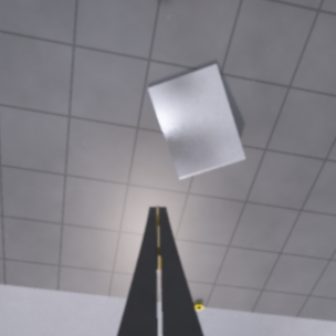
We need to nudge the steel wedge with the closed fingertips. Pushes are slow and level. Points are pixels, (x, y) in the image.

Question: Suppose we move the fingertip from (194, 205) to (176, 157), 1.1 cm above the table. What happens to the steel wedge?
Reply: It slides, and turns clockwise by about 20° (seen from above).

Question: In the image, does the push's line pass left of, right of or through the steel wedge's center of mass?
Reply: Left of it
